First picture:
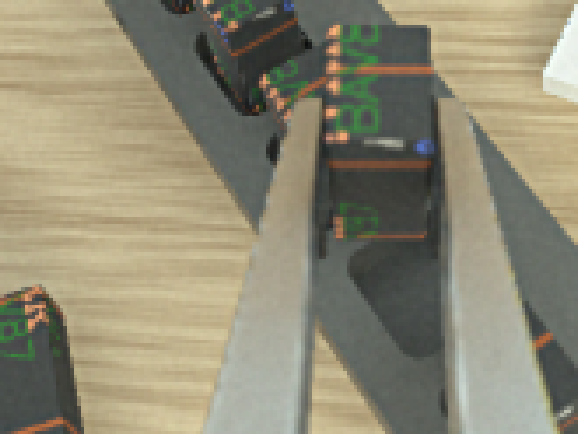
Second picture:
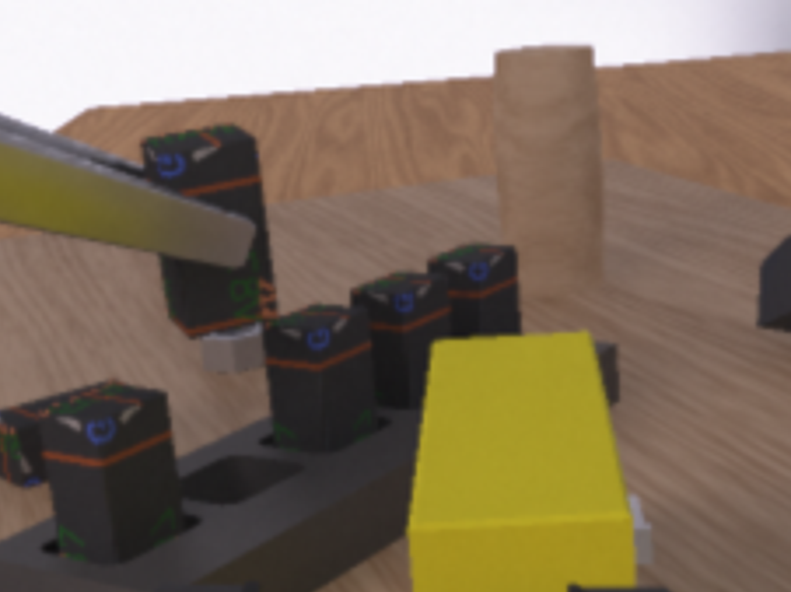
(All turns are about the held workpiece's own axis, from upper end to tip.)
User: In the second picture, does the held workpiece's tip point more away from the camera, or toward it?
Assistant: away
